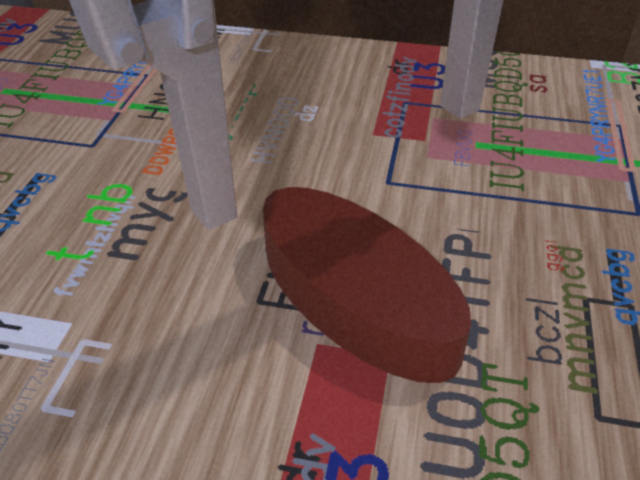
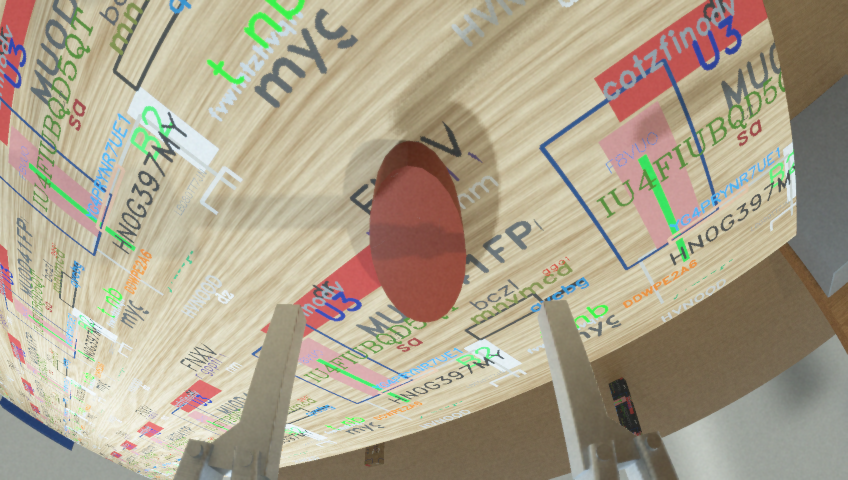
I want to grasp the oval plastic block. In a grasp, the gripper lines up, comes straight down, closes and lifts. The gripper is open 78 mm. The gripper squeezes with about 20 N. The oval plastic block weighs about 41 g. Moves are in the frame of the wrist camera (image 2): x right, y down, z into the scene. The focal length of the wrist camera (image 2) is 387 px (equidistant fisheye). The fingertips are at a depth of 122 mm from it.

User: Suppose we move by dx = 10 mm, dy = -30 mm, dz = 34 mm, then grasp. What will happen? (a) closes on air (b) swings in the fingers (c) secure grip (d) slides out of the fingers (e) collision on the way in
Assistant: c

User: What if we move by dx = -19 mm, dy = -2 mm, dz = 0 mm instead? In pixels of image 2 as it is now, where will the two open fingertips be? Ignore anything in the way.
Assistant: (251, 304) and (483, 305)

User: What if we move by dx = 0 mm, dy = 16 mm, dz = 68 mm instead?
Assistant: (345, 320) and (499, 318)

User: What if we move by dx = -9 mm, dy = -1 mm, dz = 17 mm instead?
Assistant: (295, 303) and (504, 301)

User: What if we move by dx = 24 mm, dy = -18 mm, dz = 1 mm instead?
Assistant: (373, 260) and (604, 256)

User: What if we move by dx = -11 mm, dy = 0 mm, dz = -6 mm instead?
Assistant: (266, 315) and (512, 314)

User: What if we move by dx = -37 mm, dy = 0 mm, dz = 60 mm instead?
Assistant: (271, 288) and (427, 288)

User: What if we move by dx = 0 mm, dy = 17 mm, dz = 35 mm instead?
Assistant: (330, 338) and (514, 335)
